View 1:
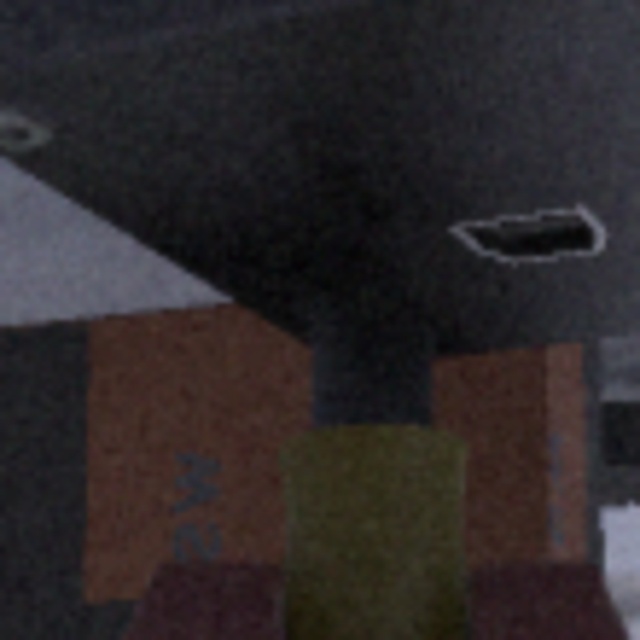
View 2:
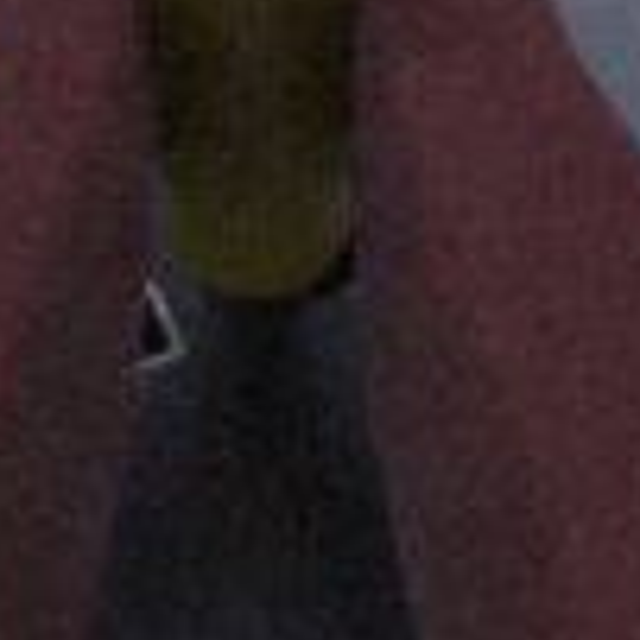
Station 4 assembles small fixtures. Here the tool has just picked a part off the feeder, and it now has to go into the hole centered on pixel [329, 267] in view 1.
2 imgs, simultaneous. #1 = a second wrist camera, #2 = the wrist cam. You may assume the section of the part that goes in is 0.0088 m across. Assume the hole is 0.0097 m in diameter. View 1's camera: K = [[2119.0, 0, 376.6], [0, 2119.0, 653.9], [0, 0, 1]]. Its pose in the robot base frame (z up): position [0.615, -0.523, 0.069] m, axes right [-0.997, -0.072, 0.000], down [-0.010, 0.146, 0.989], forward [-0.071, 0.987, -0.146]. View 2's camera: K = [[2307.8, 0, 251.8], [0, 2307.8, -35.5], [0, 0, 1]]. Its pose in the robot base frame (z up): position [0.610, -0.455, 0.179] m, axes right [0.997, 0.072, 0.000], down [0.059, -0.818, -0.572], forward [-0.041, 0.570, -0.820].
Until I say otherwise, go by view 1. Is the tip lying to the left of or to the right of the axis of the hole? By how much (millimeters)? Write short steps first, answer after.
Tip at [370, 304], hole at [329, 267]
Gap along the axis ≈ 4.5 mm
Pushed straight in, it lands at [370, 244]
Its miss has a component of 41.8 px to the right
Scale that way ≈ 13.52 px/mm
Offset = 41.8 / 13.52 = 3.1 mm
Answer: Right, 3.1 mm

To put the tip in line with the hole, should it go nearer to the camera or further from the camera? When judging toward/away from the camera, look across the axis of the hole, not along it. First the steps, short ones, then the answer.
View 1: tip at [370, 304], hole at [329, 267]
View 2: tip at [258, 280], hole at [298, 250]
Let g be the gap along the axis, d the offset away from view 1's camera, and s the offset to the right in view 1
s ≈ 3.1 mm
In view 1 it looks 2.7 mm out along the axis: 0.95 g + 0.32 d = 2.7
In view 2 it looks -2.4 mm out along the axis: 0.47 g + 0.88 d - 0.03 s = -2.4
Solving: g = 4.5 mm, d = -5.0 mm
Answer: Further
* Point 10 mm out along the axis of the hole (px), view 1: [328, 396]
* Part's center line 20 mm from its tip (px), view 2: [254, 142]
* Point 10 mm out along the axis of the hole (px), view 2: [300, 187]
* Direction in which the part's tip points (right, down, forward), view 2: [0.01, 0.59, 0.81]
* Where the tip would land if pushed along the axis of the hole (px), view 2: [258, 307]

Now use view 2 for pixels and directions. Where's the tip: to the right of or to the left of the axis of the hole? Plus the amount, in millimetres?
Left, 3.0 mm
